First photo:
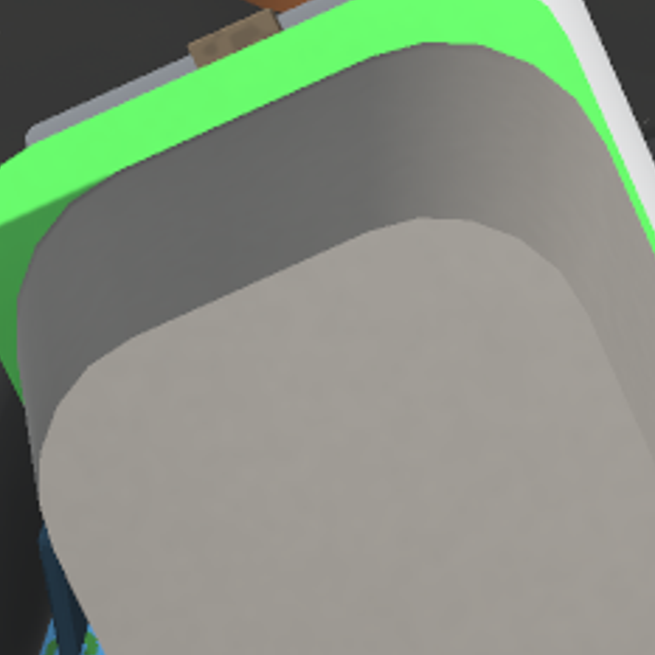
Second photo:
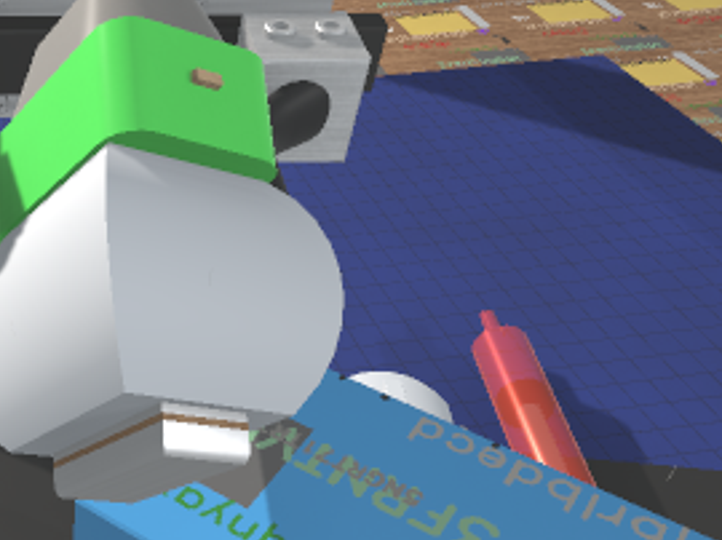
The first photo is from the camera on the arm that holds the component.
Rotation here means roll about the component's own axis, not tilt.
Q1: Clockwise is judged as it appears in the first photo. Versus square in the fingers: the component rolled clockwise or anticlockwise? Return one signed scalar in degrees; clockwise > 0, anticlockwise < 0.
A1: -26
